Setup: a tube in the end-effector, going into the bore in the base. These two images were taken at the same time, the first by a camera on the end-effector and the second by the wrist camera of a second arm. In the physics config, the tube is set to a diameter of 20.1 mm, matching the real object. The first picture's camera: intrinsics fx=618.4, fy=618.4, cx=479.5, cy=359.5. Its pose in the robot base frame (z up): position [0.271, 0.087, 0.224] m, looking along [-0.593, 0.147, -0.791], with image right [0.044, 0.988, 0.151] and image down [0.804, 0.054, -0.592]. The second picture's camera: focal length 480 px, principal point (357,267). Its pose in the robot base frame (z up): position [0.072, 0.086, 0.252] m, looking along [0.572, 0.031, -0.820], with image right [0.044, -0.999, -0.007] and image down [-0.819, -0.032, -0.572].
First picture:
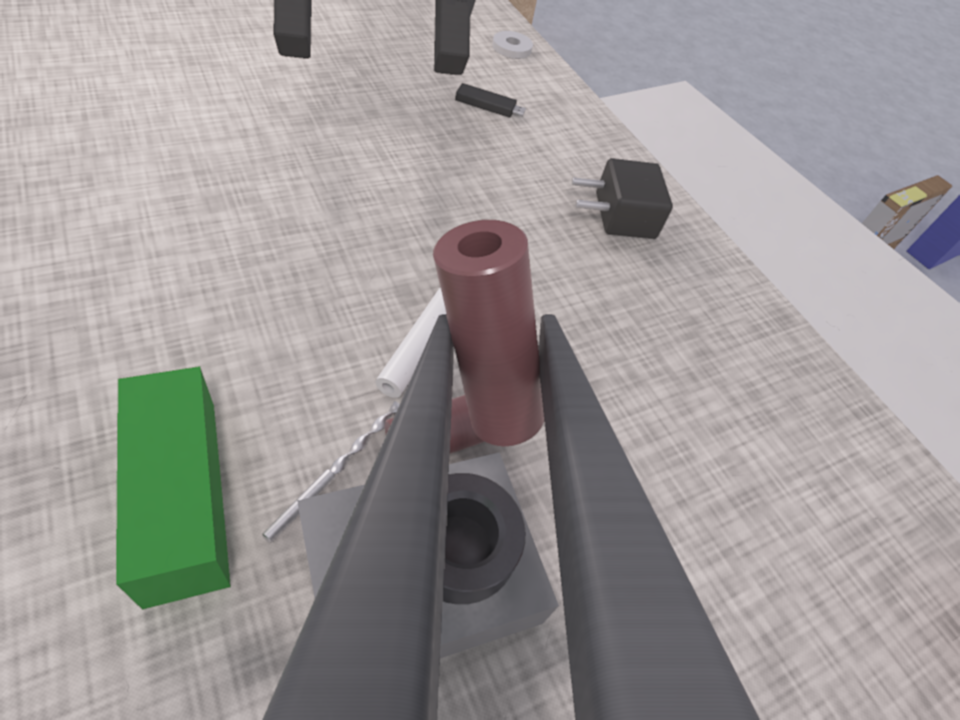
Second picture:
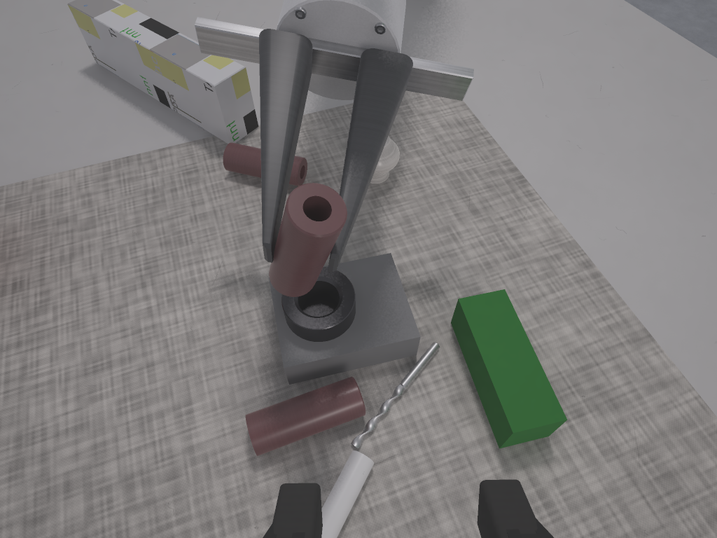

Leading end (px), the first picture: (507,416)
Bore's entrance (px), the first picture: (465,528)
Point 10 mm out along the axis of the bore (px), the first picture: (470,515)
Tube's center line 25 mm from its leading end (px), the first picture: (496,349)
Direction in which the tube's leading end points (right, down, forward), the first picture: [0.14, 0.71, 0.69]
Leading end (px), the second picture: (292,274)
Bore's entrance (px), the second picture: (318,296)
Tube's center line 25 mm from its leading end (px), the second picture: (302,249)
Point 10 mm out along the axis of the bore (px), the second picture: (316,286)
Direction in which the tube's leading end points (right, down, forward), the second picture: [-0.26, 0.40, 0.88]
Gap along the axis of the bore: 41.8 mm
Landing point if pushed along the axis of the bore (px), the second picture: (302,322)
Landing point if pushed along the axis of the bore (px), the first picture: (483,483)

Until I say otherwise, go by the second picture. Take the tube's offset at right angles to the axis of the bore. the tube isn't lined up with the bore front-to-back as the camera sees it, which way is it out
forward, toward the camera

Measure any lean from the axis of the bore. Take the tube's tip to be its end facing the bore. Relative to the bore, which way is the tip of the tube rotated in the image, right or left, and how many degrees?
Left, 13 degrees

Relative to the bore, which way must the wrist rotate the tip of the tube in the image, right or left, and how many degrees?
Right, 13 degrees

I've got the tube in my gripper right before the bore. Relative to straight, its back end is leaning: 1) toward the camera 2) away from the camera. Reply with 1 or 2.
1

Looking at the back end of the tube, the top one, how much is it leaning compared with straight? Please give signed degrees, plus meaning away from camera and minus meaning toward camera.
-14°
